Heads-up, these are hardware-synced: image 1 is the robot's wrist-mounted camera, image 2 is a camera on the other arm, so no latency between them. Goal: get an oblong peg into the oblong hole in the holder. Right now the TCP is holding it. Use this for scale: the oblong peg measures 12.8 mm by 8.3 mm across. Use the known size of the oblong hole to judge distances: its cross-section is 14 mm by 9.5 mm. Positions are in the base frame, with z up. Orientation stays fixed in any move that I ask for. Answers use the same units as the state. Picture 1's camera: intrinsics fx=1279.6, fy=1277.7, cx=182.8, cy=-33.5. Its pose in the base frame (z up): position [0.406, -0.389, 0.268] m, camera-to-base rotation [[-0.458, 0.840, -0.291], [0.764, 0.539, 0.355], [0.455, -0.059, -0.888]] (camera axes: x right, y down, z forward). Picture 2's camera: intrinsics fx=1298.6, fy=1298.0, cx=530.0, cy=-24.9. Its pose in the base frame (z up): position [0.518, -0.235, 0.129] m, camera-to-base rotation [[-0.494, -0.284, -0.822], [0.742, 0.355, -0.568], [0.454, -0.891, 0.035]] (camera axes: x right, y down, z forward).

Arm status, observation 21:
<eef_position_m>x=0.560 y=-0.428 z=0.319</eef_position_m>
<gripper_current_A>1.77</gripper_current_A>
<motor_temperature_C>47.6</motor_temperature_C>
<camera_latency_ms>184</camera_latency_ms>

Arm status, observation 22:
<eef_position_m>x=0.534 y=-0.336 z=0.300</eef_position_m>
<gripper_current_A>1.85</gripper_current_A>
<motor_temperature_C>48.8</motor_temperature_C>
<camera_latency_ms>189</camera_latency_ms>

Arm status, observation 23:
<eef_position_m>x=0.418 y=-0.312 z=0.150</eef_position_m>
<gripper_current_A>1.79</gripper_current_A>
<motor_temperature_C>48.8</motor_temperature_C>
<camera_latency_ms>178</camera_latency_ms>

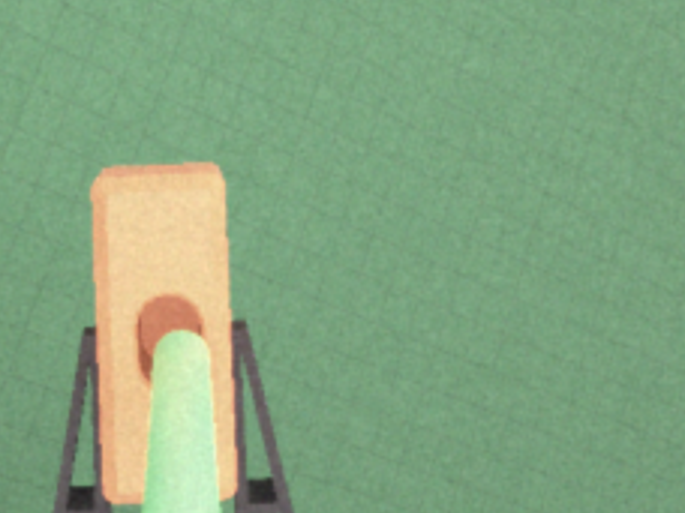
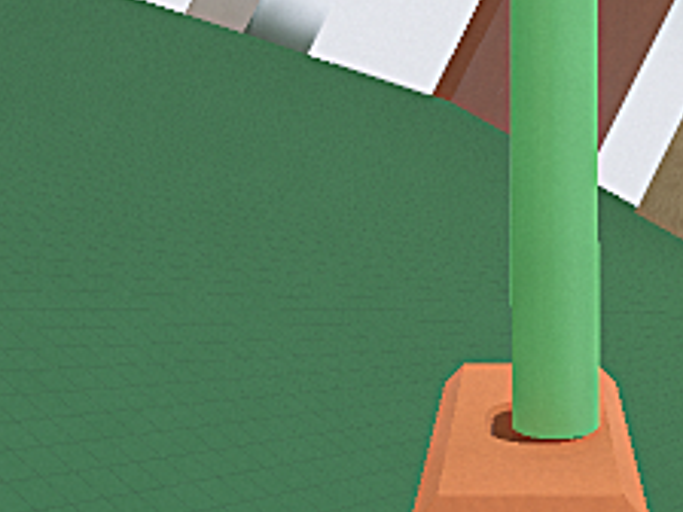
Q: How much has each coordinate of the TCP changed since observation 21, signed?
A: x=-0.142 y=0.116 z=-0.169
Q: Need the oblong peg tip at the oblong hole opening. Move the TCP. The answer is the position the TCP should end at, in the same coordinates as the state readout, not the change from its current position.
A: x=0.415 y=-0.315 z=0.148
